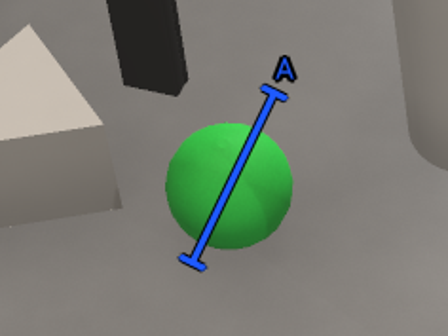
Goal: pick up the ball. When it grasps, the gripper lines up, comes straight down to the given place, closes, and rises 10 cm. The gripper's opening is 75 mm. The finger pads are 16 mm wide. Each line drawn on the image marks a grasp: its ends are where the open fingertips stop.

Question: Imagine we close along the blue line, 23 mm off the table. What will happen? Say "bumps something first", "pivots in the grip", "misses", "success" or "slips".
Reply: success
